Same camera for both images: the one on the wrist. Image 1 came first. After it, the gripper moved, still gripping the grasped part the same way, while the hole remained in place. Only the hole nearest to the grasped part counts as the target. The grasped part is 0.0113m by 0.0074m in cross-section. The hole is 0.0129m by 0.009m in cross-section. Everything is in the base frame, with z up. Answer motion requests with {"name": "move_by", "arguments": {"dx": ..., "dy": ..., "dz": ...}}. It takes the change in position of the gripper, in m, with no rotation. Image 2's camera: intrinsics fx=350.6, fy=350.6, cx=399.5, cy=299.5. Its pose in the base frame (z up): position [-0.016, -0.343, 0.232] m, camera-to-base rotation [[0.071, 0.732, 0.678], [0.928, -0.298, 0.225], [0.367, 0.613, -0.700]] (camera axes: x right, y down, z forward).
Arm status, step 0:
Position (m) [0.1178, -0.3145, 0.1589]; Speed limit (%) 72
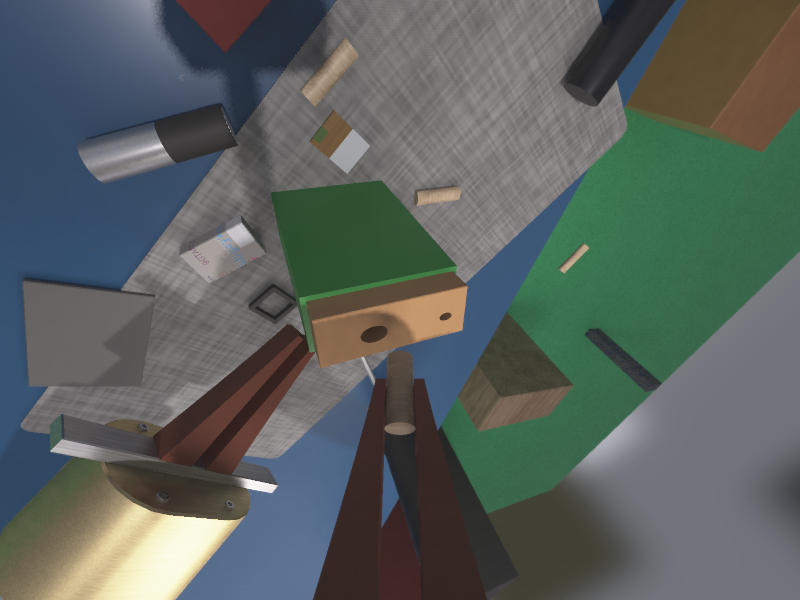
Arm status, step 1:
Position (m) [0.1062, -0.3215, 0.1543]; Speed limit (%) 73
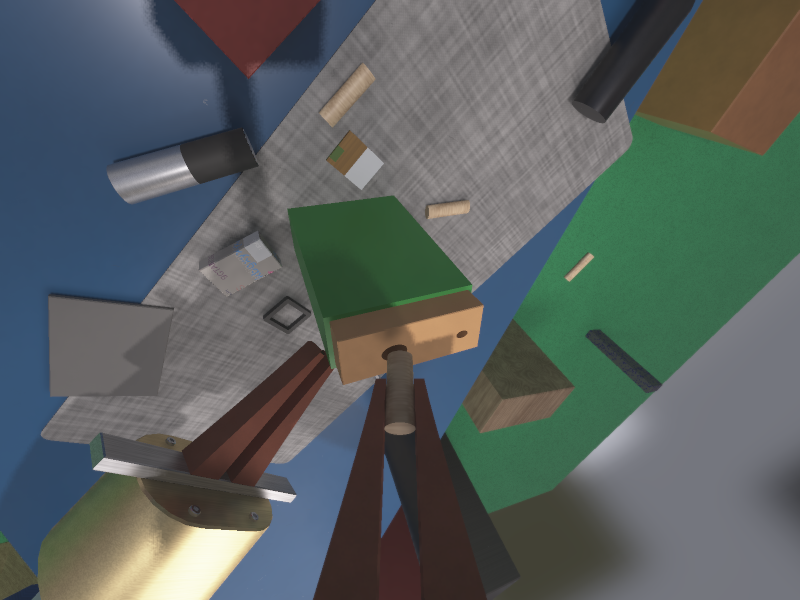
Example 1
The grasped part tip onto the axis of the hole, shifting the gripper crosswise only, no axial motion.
{"name": "move_by", "arguments": {"dx": 0.0032, "dy": -0.0005, "dz": 0.0004}}
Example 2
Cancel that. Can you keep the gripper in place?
{"name": "move_by", "arguments": {"dx": 0.0000, "dy": 0.0000, "dz": 0.0000}}
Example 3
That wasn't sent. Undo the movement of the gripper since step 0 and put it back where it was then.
{"name": "move_by", "arguments": {"dx": 0.0116, "dy": 0.0070, "dz": 0.0046}}
